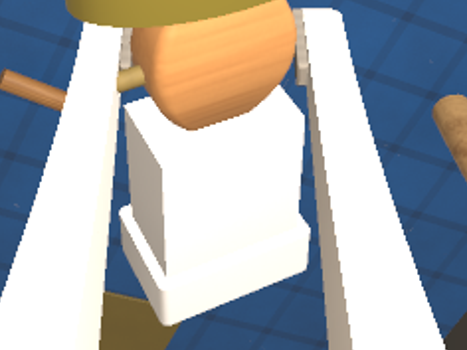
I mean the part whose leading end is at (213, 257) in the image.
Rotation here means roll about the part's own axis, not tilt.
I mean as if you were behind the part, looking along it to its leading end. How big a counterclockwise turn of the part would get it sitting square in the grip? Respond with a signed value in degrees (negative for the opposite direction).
-26
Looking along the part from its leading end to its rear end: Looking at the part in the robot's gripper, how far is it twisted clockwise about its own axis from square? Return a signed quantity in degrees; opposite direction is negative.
26
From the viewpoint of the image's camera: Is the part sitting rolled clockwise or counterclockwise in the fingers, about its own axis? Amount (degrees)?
counterclockwise, 26°
